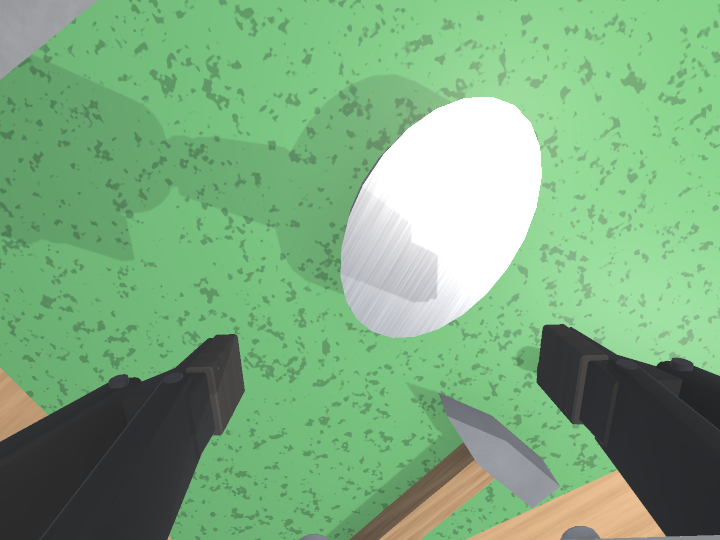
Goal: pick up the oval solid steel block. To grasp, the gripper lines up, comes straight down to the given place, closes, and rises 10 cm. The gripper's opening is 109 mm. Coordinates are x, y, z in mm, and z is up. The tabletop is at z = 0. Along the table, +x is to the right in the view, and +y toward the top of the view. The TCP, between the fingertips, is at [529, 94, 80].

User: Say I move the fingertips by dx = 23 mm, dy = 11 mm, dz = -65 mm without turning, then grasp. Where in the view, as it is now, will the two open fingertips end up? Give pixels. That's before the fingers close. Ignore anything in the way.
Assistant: [321, 283] and [523, 277]

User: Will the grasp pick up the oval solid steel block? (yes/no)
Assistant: no
